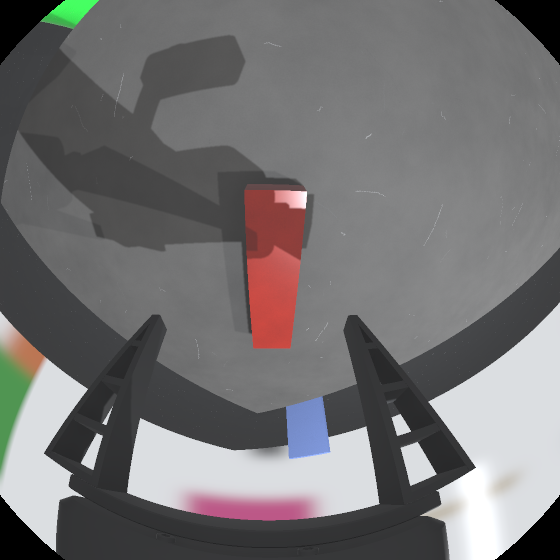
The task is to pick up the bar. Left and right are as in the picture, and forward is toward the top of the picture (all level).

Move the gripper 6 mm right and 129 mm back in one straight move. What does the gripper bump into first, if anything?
Nothing

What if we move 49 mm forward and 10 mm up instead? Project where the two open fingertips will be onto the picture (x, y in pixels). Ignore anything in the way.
(117, 250) and (377, 246)

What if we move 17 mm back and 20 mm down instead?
(182, 317) and (332, 317)

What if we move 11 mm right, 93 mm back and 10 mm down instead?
(221, 386) and (331, 385)
